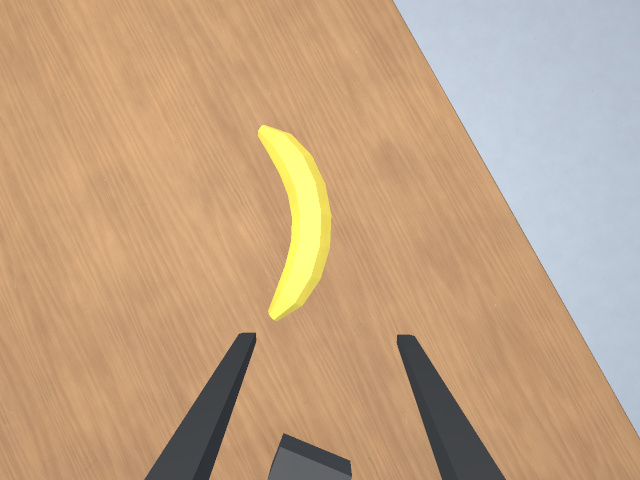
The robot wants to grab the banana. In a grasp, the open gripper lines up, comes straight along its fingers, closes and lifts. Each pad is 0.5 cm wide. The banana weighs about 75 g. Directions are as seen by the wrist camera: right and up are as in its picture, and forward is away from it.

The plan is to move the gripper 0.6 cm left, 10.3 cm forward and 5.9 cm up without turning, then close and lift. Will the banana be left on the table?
No.

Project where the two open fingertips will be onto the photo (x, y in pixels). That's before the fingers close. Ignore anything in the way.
(276, 221) and (356, 221)

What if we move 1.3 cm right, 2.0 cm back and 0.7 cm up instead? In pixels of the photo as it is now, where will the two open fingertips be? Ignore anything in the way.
(277, 336) and (443, 338)

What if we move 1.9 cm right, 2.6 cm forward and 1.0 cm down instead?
(302, 339) and (420, 340)

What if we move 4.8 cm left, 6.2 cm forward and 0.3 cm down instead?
(203, 311) and (299, 312)
